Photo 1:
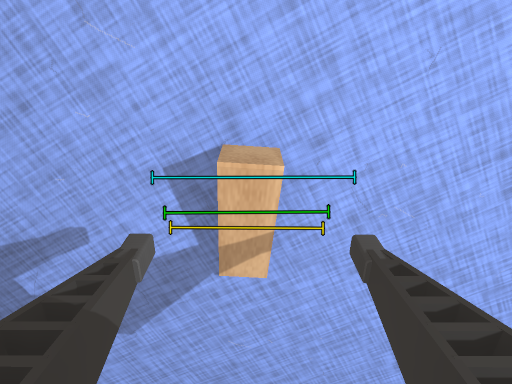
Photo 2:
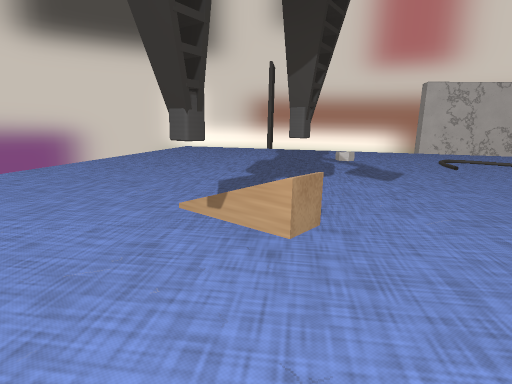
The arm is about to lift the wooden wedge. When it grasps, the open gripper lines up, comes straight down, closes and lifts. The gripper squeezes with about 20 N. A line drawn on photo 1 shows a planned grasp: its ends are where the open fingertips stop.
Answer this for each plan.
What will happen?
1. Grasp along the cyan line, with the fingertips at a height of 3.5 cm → The fingers miss it, and close on air.
